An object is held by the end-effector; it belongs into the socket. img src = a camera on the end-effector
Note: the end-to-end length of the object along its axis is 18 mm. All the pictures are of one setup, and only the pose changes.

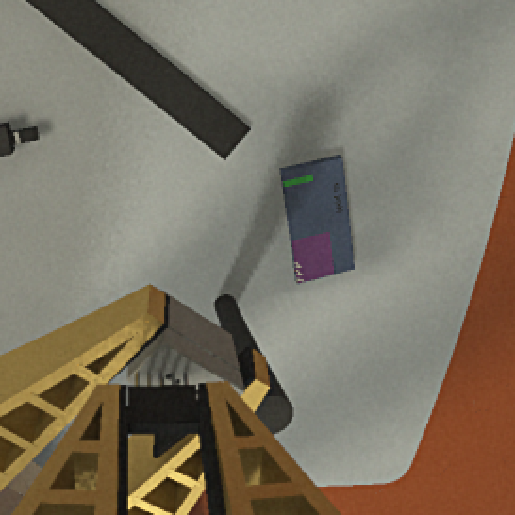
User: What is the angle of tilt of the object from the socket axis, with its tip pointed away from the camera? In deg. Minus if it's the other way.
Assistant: 0
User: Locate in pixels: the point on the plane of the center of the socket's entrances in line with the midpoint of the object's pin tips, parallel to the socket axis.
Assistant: [161, 372]

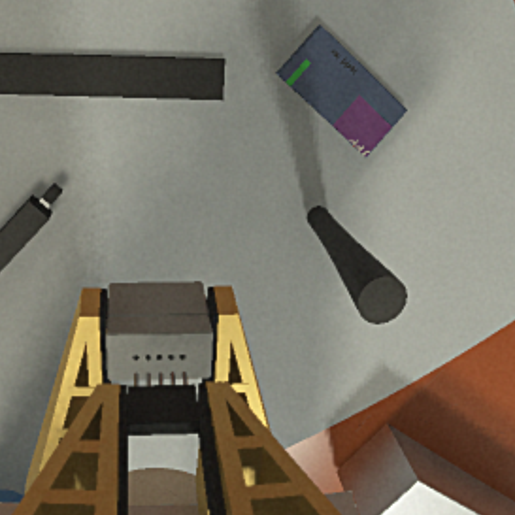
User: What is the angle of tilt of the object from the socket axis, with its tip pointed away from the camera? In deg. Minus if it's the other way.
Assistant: 0
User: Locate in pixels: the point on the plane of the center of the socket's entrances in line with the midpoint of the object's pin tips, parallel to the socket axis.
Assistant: [159, 357]

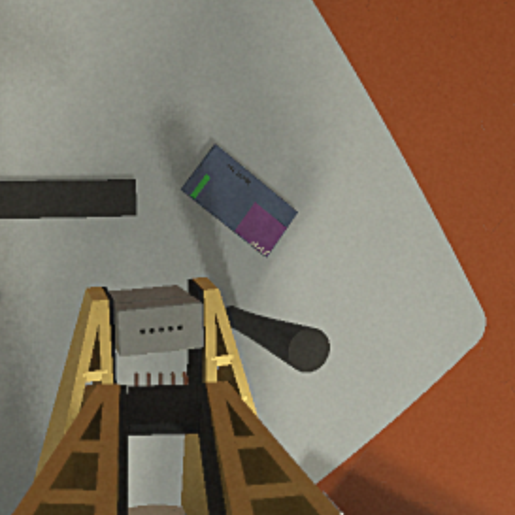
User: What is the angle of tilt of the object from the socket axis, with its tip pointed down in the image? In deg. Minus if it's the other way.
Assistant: -18
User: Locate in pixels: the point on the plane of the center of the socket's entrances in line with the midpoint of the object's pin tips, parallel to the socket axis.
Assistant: [127, 331]

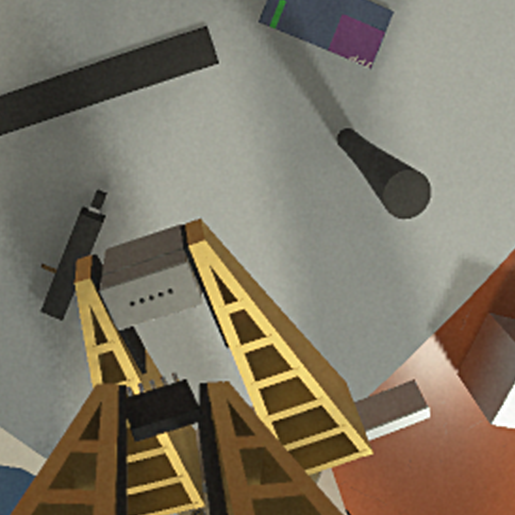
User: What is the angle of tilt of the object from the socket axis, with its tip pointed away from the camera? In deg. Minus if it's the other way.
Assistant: 9
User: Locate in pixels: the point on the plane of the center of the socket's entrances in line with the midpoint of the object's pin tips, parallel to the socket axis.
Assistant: [151, 310]

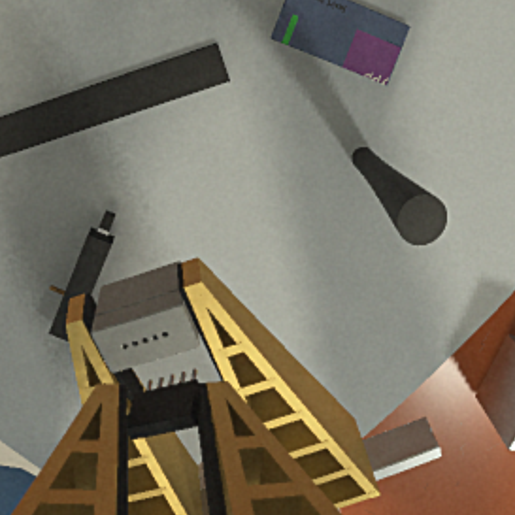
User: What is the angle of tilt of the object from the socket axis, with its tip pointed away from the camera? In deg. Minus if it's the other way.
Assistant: 1
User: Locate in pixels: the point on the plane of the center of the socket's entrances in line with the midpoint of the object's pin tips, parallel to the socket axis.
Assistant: [173, 332]
